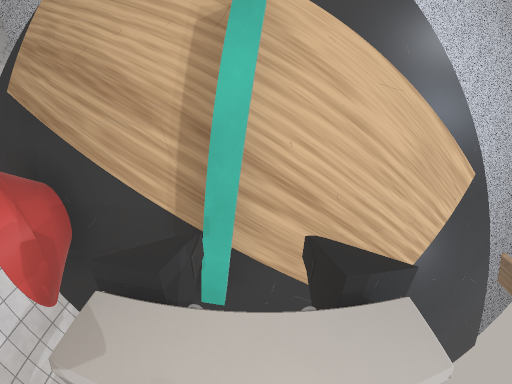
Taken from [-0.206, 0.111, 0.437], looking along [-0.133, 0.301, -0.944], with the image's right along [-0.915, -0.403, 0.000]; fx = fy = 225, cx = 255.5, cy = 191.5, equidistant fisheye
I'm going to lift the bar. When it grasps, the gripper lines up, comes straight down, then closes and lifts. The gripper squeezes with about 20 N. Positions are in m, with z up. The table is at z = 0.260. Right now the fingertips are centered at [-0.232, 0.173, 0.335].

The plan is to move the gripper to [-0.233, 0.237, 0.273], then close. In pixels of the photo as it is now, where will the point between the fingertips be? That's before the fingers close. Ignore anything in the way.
[227, 263]

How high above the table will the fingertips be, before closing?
0.013 m

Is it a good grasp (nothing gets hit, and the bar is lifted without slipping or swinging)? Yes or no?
Yes

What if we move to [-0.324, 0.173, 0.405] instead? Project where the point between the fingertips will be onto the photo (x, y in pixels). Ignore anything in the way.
[422, 368]

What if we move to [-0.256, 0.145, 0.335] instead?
[317, 219]

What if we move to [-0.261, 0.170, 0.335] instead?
[302, 258]

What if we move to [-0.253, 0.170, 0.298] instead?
[283, 223]
